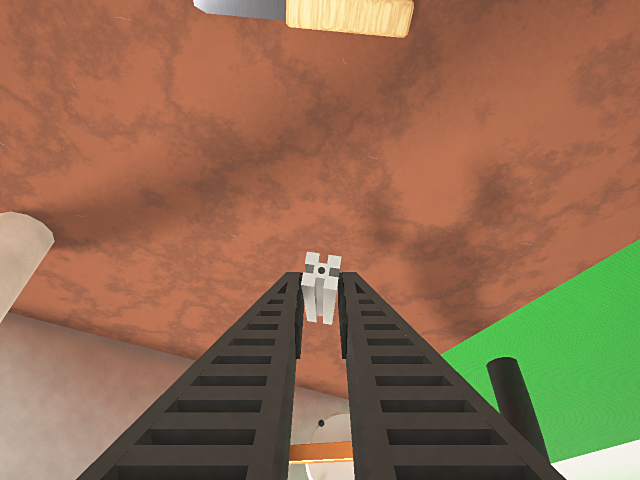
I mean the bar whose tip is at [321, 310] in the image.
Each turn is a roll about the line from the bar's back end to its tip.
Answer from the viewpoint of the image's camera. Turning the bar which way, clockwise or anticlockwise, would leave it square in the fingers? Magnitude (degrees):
Anticlockwise, 9 degrees
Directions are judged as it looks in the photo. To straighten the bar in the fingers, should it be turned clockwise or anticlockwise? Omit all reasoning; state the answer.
Anticlockwise
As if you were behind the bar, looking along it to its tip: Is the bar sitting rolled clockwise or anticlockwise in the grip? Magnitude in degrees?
Clockwise, 9 degrees
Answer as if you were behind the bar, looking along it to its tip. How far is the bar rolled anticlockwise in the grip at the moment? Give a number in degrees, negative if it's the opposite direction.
-9
